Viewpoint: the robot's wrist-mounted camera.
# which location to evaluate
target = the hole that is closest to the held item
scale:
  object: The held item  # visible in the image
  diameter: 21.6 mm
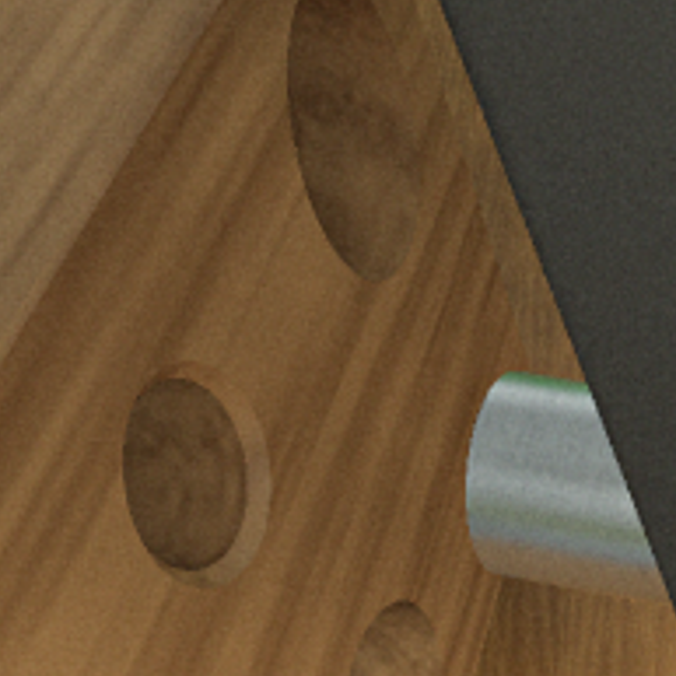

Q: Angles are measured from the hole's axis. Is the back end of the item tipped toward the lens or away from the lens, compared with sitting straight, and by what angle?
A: Toward the lens, 3°

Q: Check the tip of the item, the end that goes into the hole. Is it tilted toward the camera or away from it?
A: Away from it

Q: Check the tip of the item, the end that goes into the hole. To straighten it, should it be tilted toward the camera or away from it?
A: Toward the camera

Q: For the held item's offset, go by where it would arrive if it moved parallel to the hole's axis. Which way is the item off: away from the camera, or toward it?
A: toward

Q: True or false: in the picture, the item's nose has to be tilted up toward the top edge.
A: False

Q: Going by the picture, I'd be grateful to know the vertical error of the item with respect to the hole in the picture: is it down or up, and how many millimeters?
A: Up, 3.5 mm

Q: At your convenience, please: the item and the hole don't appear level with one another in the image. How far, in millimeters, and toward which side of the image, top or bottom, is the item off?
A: Toward the top, 3.5 mm

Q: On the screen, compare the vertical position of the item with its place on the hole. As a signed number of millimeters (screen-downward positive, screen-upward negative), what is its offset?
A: -3.5 mm
